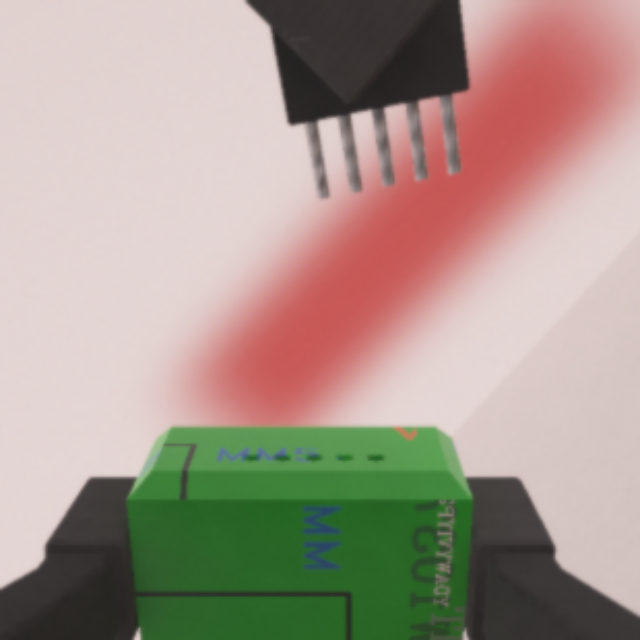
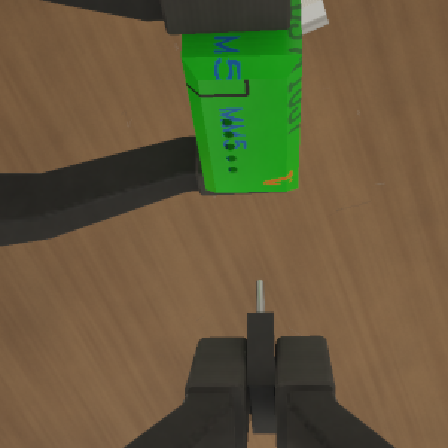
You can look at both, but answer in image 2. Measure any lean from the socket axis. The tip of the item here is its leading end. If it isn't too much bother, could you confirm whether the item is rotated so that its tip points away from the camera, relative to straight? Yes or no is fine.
Yes
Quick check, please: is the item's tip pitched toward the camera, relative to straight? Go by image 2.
No
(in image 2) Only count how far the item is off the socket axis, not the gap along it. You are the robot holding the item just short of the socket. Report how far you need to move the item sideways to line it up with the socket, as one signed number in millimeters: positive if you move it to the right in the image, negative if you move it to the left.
-6 mm
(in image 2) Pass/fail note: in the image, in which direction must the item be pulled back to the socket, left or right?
Left
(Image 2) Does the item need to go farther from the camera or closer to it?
Closer to the camera, by 8 mm.
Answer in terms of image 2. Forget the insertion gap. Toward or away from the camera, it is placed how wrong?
Too far away from the camera
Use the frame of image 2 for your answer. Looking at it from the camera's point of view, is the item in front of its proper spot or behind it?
behind
